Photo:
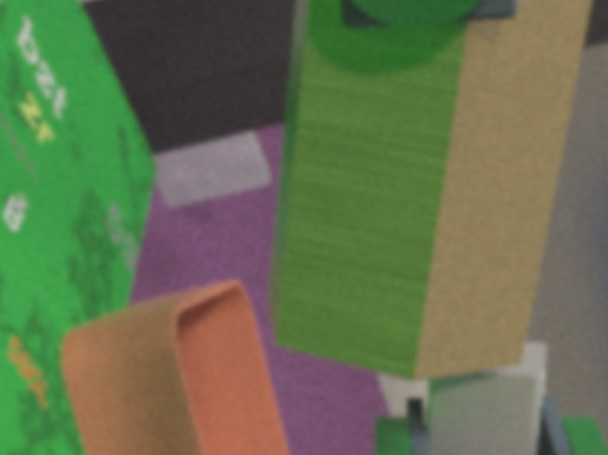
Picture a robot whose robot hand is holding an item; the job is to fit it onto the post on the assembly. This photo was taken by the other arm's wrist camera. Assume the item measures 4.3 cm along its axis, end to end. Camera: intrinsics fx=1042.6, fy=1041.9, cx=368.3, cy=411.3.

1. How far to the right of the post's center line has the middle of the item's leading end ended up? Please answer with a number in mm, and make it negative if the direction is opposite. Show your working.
Leading end at (389, 333), post at (490, 354)
Gap along the axis ≈ 4.3 mm
Pushed straight on, it lands at (388, 370)
Its miss has a component of 100.9 px left
Scale that way ≈ 8.84 px/mm
Offset = 100.9 / 8.84 = 11.4 mm
=> -11.4
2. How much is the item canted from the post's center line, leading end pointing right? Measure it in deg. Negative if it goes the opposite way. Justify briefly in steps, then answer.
Leading end at (389, 333)
30 mm back along its center line: (430, 44)
If it were straight, that would be at (400, 41)
The difference has a component of 29.8 px right
At about 10.17 px/mm, that's 29.8 / 10.17 = 2.9 mm
Its back end leans asin(2.9 / 30) = 6° that way, so its leading end points left
=> -6
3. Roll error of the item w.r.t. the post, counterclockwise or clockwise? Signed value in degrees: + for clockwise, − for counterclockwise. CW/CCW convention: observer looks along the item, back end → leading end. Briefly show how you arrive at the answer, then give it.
Across its leading end, its midline runs from (275, 305) to (512, 363)
Matched to the post, that would run from (266, 310) to (516, 356)
So it's rolled about 10° clockwise
=> +10
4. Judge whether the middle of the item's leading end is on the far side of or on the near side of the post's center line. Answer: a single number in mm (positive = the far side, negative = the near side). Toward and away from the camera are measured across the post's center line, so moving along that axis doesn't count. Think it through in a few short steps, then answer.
Leading end at (389, 333), post at (490, 354)
Gap along the axis ≈ 4.3 mm
Pushed straight on, it lands at (388, 370)
Its miss has a component of 21.0 px to the near side
Scale that way ≈ 2.82 px/mm
Offset = 21.0 / 2.82 = 7.4 mm
=> -7.4
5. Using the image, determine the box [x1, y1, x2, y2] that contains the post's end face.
[427, 334, 547, 377]
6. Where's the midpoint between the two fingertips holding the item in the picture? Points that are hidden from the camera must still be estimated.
(451, 20)
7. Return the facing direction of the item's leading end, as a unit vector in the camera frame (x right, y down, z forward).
[-0.13, 0.92, 0.37]
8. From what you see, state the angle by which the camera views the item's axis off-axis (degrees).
72°
